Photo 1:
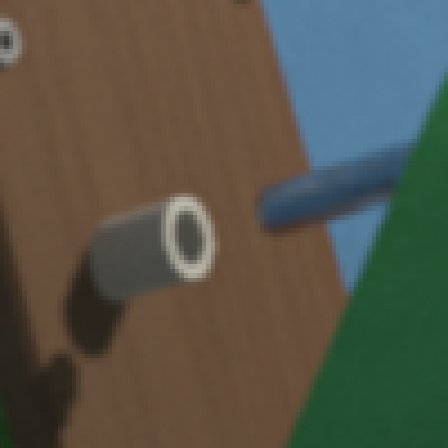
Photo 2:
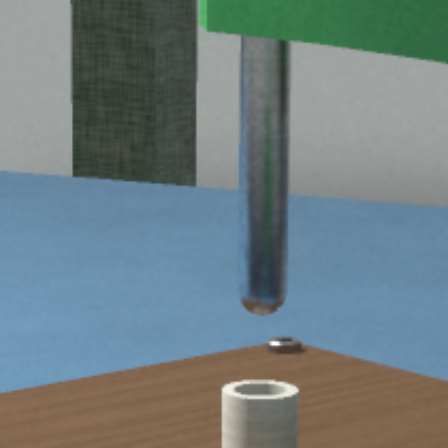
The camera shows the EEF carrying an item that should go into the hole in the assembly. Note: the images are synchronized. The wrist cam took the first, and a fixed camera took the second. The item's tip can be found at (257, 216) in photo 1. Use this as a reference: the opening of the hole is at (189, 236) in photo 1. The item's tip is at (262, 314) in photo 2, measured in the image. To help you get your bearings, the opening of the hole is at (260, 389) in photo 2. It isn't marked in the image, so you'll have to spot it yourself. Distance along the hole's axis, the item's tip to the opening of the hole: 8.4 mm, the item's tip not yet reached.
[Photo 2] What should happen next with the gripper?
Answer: It's lined up and straight, so guide it straight in.
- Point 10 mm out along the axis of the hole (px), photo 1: (271, 211)
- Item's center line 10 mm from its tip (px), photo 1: (341, 189)
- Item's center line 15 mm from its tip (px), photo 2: (264, 175)
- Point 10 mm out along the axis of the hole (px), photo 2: (261, 299)
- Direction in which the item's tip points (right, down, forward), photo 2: [-0.01, 0.96, 0.26]
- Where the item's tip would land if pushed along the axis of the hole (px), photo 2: (261, 389)
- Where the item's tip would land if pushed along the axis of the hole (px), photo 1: (188, 237)
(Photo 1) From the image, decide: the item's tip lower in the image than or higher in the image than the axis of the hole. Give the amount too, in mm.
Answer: 0 mm
